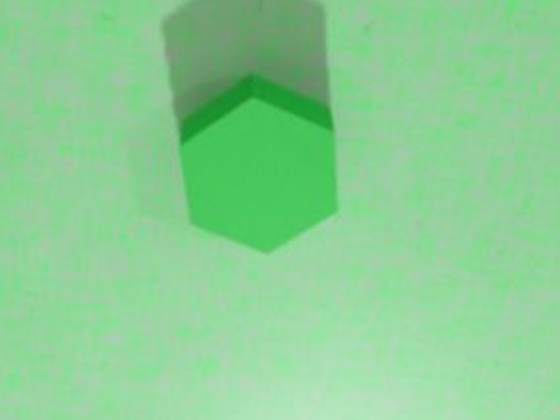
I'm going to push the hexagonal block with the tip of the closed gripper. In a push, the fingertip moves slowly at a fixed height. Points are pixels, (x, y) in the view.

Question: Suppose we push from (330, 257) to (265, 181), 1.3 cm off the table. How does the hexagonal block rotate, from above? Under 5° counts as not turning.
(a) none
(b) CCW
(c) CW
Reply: a
